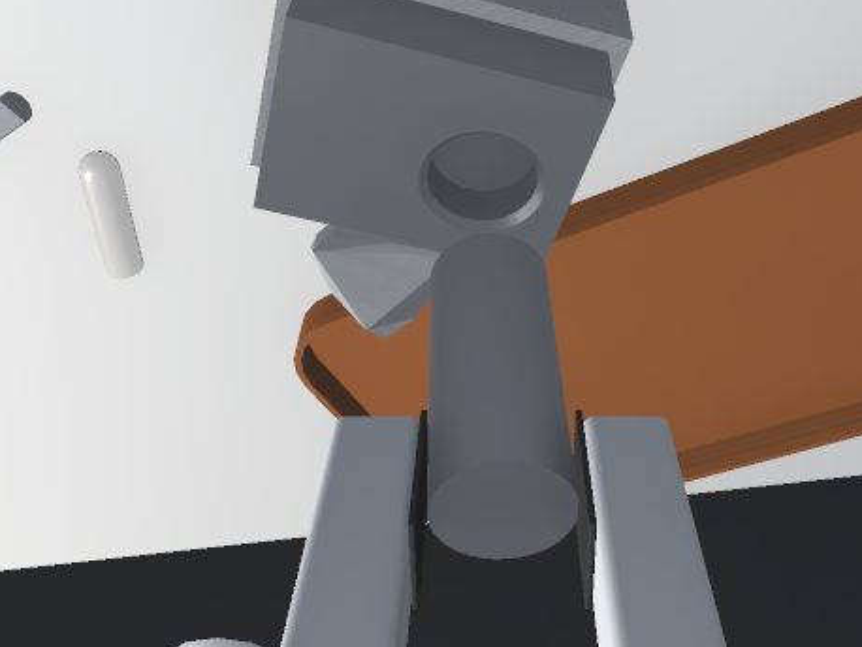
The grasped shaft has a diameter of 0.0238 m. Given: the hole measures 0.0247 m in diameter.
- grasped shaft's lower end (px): (488, 280)
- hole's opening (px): (482, 183)
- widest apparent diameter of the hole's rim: 111 px
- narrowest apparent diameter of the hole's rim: 86 px
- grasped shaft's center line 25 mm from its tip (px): (494, 367)
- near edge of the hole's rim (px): (483, 138)
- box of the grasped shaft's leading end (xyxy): [430, 233, 546, 323]
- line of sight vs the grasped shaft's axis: 40°
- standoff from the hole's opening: 26.6 mm
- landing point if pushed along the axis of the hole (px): (491, 197)
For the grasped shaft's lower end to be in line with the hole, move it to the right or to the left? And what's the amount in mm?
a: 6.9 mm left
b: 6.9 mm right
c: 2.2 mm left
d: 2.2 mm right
c
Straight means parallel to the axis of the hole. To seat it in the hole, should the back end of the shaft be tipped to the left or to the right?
left
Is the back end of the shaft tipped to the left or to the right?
right
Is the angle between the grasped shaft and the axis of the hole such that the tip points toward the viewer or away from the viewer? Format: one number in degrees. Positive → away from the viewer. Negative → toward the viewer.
+5
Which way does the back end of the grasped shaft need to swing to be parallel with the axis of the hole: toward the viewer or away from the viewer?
away
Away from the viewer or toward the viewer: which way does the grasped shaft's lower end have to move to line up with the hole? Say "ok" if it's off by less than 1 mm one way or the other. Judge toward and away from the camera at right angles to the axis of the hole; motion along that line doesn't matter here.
toward
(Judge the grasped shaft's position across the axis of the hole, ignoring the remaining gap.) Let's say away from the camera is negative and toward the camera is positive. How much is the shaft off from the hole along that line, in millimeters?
-3.9 mm
